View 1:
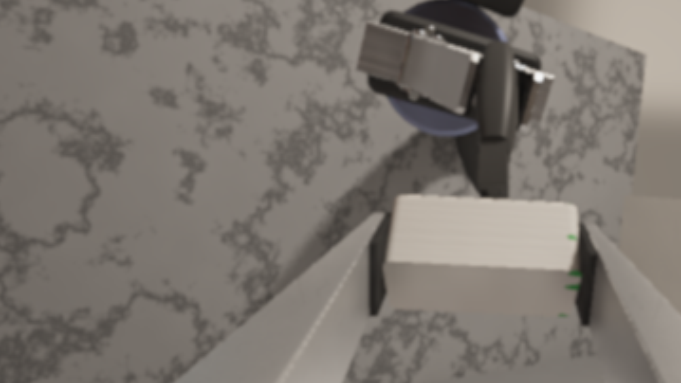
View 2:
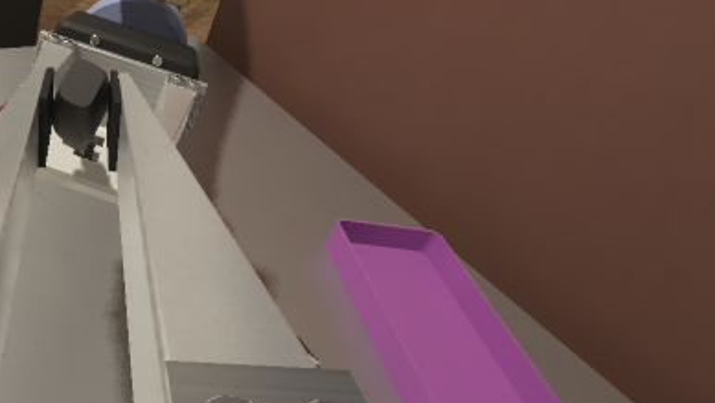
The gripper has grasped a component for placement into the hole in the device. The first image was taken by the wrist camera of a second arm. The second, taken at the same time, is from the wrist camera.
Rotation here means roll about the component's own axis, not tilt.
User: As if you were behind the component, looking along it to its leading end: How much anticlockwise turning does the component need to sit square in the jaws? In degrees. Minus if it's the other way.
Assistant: +23
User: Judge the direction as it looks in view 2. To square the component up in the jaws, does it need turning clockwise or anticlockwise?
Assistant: Anticlockwise
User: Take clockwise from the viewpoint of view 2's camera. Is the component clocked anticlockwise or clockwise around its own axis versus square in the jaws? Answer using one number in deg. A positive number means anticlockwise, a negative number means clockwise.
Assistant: -23
